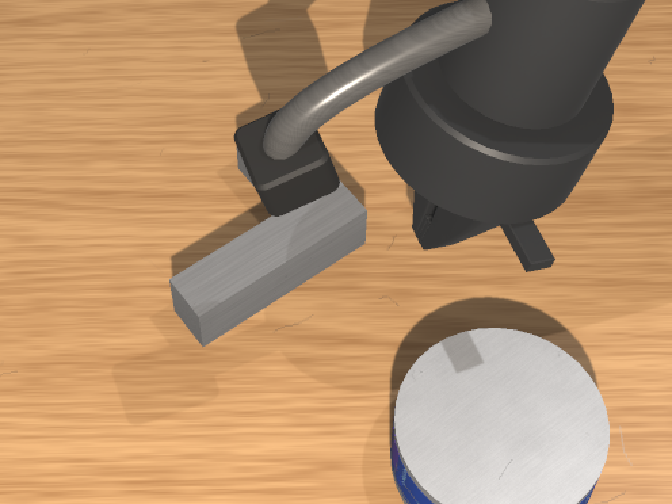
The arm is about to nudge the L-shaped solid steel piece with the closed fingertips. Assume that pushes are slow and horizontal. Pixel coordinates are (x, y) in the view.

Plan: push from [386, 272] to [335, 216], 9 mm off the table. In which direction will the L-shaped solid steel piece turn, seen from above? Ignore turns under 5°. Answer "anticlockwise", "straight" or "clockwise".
anticlockwise
